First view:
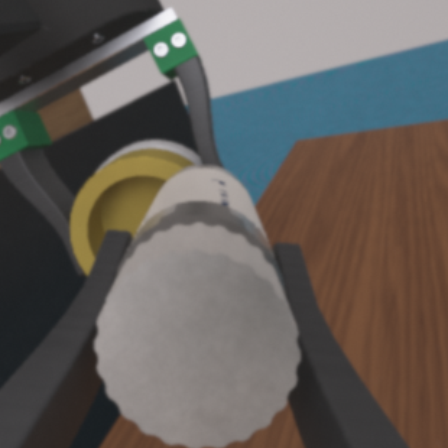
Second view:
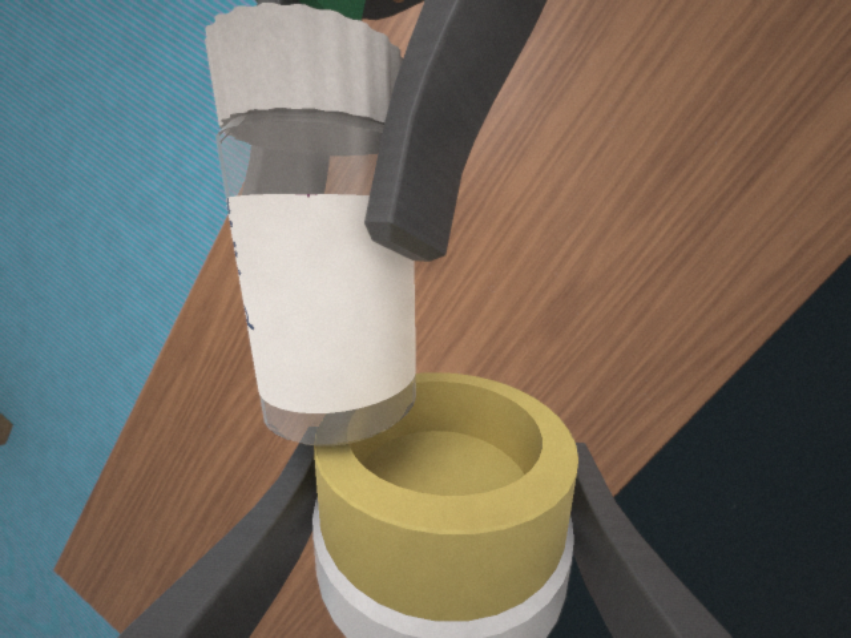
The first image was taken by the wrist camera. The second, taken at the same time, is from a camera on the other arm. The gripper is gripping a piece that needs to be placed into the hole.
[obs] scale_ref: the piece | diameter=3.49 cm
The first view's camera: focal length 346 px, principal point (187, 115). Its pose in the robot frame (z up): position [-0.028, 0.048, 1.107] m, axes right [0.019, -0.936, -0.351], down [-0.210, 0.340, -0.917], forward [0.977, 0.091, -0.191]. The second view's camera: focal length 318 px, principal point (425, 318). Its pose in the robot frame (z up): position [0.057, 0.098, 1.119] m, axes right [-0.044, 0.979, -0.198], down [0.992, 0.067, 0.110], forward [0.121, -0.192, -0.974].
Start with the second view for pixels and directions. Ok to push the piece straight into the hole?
Not yet. Move the piece 23 mm right and 6 mm closer to the camera. Then slide it straight in.
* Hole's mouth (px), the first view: (144, 232)
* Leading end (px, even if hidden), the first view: (203, 211)
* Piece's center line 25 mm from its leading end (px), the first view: (201, 239)
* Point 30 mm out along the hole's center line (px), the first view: (124, 277)
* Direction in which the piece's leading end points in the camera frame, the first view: [0.06, -0.05, 1.00]
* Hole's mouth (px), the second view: (443, 422)
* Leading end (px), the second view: (344, 403)
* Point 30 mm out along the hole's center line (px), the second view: (447, 296)
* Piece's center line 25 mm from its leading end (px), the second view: (335, 303)
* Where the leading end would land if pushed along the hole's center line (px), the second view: (344, 412)
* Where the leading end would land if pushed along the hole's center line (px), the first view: (203, 208)
